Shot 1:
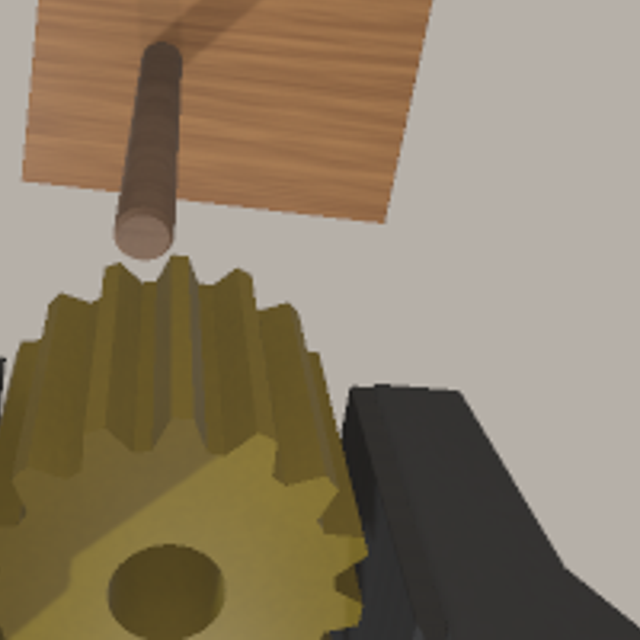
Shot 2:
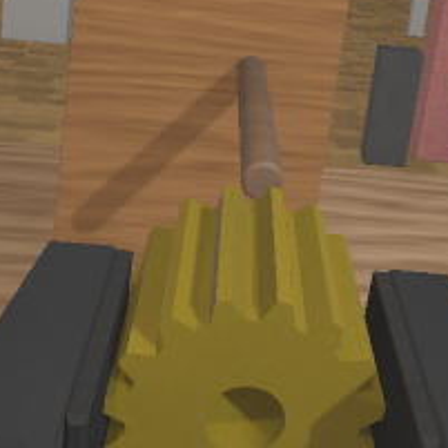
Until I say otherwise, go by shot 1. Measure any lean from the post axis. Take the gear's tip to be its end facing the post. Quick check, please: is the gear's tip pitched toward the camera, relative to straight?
No
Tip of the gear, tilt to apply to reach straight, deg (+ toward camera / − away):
3°
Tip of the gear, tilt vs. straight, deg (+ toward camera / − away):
-3°
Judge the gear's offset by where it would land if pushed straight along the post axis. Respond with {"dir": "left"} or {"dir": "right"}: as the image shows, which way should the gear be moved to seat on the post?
{"dir": "left"}
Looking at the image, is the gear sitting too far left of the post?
No
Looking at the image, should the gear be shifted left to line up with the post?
Yes
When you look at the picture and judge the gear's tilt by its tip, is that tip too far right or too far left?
The tip is too far left.
